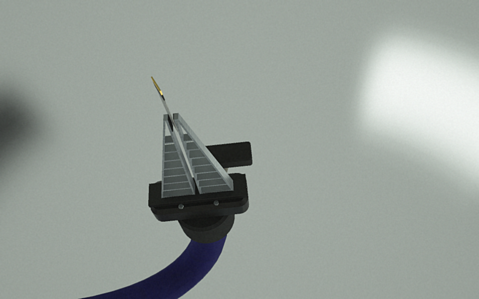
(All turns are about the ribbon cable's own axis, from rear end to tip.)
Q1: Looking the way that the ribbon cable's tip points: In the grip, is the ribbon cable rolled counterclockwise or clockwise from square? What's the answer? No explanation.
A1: clockwise

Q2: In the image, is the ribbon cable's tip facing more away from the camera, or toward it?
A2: toward

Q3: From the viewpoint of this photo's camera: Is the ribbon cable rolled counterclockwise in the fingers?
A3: yes

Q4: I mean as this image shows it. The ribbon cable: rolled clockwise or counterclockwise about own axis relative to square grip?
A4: counterclockwise
